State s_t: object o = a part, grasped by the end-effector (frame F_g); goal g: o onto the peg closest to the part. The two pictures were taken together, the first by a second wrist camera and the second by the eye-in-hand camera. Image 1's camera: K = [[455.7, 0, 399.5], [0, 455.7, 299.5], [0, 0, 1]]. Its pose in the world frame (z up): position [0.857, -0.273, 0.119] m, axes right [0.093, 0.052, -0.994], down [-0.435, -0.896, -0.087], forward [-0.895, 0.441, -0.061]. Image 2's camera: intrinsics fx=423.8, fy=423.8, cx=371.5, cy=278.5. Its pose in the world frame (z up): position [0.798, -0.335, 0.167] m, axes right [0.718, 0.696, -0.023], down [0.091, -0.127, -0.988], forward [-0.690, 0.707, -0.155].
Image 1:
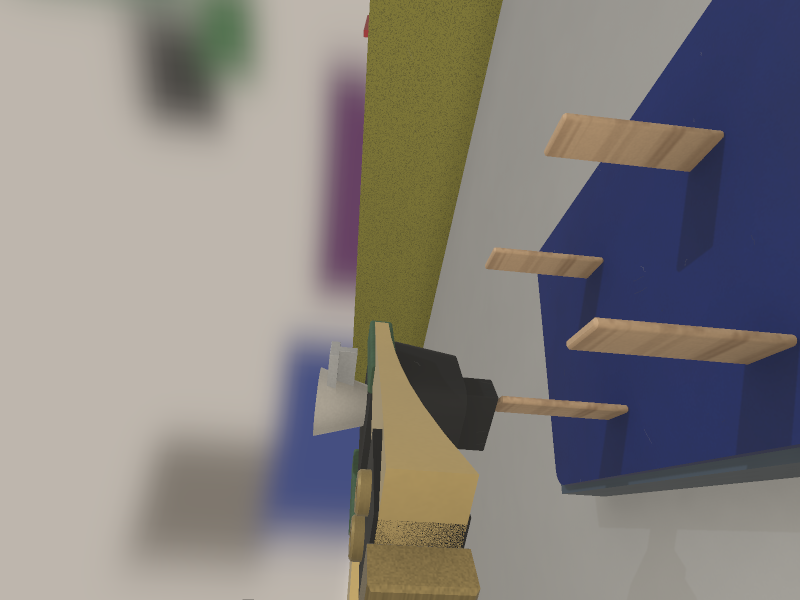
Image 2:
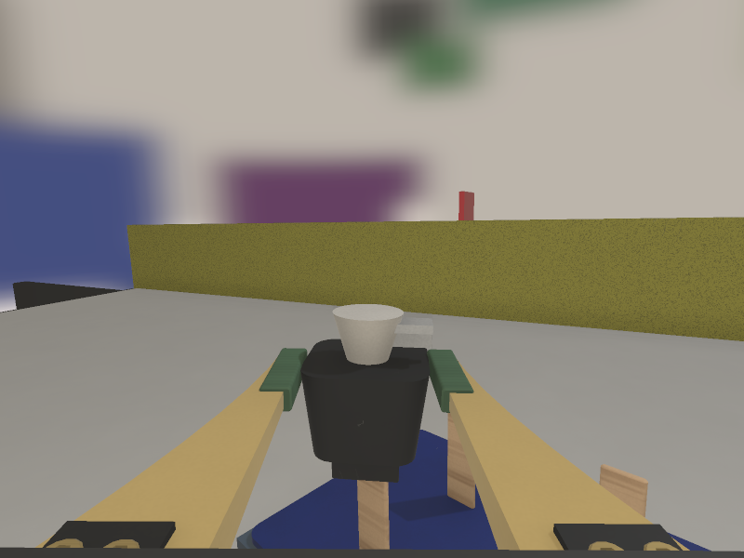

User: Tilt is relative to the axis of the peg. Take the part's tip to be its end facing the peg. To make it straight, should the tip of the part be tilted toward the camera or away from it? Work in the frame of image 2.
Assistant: The tip should be tilted 2° toward the camera.

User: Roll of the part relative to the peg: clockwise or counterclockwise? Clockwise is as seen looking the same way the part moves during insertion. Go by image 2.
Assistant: counterclockwise

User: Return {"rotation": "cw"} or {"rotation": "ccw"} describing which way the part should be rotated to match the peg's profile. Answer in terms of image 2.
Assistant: {"rotation": "cw"}

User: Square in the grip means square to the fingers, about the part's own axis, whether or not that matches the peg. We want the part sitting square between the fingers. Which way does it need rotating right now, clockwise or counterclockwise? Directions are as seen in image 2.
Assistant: It needs rotating counterclockwise, by 5°.

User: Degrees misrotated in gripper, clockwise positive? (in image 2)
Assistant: +5°

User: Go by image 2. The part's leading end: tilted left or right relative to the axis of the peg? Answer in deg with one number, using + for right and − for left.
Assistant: -2

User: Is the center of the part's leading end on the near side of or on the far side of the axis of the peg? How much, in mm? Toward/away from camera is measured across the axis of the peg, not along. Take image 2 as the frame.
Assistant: 5.0 mm to the near side

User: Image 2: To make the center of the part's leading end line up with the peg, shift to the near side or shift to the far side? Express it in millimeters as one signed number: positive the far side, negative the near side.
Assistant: 5.0

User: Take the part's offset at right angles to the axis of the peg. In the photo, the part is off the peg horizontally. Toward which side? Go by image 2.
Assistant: The left side
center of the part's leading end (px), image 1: x=487, y=415
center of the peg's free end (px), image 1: x=495, y=403
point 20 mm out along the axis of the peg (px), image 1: x=440, y=399
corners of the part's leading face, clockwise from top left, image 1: x=491, y=378, x=499, y=397, x=483, y=452, x=477, y=431
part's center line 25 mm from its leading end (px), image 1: x=418, y=409
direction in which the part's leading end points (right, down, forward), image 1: [0.99, 0.11, 0.11]
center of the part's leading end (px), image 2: x=366, y=471
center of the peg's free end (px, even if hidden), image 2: x=372, y=471
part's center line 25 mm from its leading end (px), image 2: x=367, y=407
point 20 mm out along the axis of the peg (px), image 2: x=370, y=422
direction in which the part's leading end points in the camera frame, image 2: [-0.01, 0.98, 0.19]
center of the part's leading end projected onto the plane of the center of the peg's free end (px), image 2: x=366, y=480
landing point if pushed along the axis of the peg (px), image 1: x=497, y=416

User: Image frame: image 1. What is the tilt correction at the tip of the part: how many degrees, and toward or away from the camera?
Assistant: 3° toward the camera

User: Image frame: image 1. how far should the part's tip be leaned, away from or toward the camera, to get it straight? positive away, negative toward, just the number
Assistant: -3°
